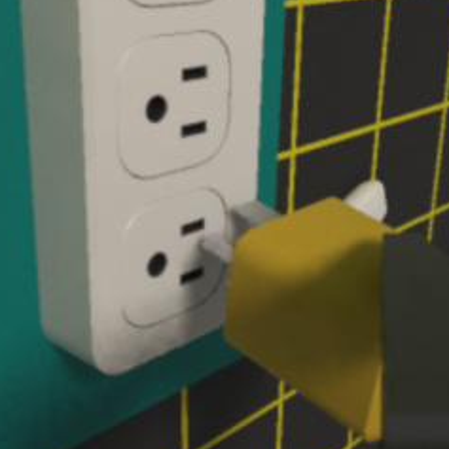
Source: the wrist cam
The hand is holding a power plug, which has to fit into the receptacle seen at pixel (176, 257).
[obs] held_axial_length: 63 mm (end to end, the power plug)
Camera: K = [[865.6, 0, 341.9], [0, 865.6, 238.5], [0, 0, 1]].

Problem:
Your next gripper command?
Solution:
Swing the power plug's rear end 8 deg toward the top of the picture and 3 deg to the near side, pivoting on its tip. Roll it 3 deg clockwise, as seen from its rear end. Move the power plug 10.1 mm toward the bottom of the picture and 9.7 mm to the near side. Then slide it straight in.
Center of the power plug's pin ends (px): (226, 233)
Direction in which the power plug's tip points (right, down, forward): [-0.75, -0.43, 0.50]
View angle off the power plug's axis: 53 deg
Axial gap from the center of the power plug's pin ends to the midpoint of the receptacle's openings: 3.1 mm
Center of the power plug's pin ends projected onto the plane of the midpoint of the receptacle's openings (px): (217, 229)
